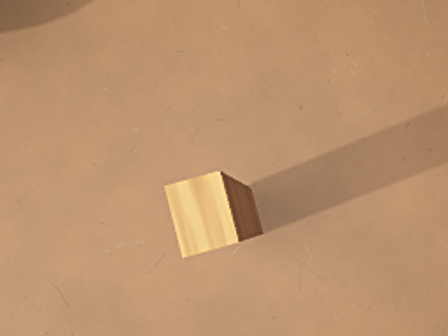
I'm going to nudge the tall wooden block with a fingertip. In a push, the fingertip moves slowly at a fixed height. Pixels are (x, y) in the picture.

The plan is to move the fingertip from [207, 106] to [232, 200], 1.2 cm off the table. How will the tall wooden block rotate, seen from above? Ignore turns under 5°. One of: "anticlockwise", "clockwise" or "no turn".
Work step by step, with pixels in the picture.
In the picture, it goes mostly down.
The center of mass is at [224, 215]. Projected to the push's height, it's at [236, 215].
The push's line passes through the center of mass.
Pushing down, through the center of mass, slides it with almost no turn.
Answer: no turn
